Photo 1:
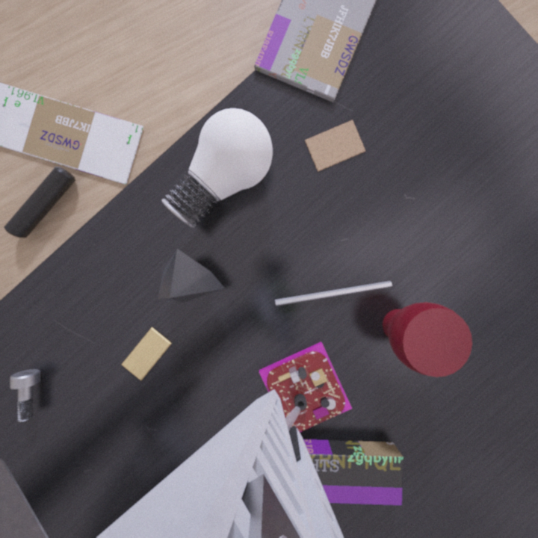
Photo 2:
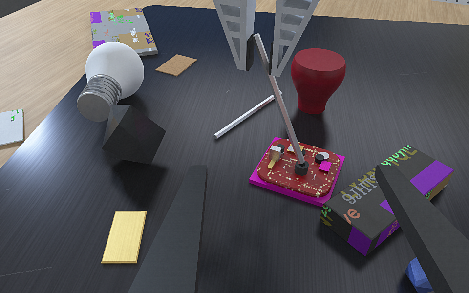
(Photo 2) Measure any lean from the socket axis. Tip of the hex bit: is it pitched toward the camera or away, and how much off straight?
Toward, 6°

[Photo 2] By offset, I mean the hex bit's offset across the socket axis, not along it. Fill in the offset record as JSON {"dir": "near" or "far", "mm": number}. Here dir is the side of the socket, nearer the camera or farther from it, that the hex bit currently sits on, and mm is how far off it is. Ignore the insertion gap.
{"dir": "near", "mm": 3.2}

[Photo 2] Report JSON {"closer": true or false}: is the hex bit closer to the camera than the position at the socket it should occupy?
{"closer": true}

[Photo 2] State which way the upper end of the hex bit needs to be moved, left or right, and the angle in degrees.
Right, 25 degrees

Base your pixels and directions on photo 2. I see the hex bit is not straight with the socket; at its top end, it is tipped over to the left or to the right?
It is tipped to the left.
